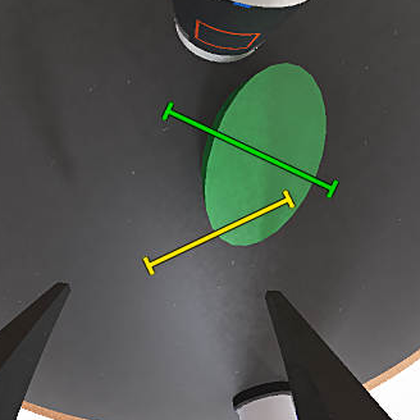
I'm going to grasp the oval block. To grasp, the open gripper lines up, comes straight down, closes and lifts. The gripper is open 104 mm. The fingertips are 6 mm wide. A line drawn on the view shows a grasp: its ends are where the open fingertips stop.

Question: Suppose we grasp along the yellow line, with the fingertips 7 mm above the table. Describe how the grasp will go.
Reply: A finger catches its edge, and pushes it aside.
